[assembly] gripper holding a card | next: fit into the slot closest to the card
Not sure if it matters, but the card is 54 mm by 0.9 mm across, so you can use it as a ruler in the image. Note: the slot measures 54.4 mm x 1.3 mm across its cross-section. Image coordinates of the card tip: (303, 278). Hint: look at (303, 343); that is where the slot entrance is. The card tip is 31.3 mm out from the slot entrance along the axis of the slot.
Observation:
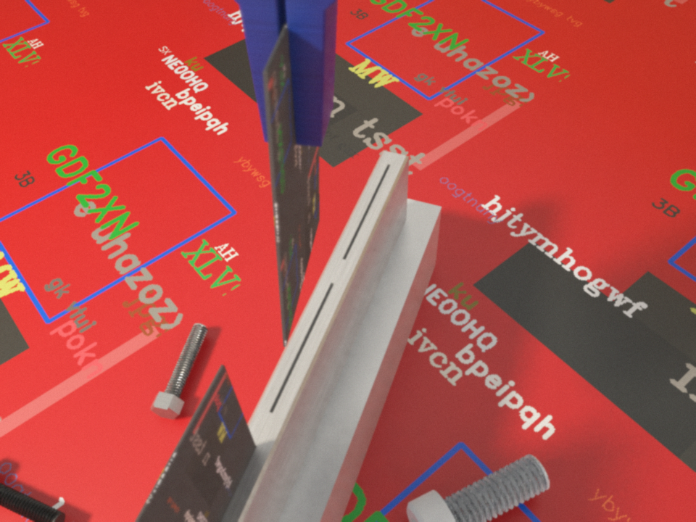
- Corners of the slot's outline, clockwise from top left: (330, 284), (333, 285), (274, 410), (270, 409)
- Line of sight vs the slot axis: 31 degrees
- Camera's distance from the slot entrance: 22.6 cm
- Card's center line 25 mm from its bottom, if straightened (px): (294, 225)
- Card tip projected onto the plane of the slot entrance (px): (311, 331)
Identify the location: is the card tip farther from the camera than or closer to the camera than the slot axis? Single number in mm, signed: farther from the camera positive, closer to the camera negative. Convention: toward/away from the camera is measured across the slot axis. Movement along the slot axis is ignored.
4.2
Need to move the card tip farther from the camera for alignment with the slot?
No
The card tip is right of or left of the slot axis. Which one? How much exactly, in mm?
3.3 mm right
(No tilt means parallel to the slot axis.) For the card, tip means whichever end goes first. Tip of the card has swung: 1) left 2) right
1
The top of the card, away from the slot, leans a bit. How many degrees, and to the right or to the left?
5° to the right
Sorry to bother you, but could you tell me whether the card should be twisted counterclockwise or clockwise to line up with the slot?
Clockwise
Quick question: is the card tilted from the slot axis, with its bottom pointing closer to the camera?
Yes
